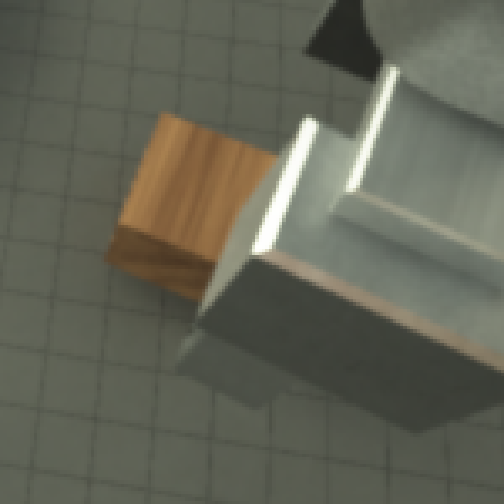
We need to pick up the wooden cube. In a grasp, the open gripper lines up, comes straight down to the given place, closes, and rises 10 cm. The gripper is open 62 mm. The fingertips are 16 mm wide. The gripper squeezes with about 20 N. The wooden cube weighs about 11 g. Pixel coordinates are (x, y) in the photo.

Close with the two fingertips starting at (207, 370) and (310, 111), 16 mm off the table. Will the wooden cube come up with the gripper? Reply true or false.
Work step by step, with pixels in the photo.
Way in: clear.
The fingers overlap it by 10 mm from their tips.
Width at the pads: 25 mm
Once gripped, the pads press on it head-on.
Weight: about 11 g
Center of mass: (190, 212), 11 mm horizontally from the middle of where it's gripped
The pads can hold that.
Answer: true
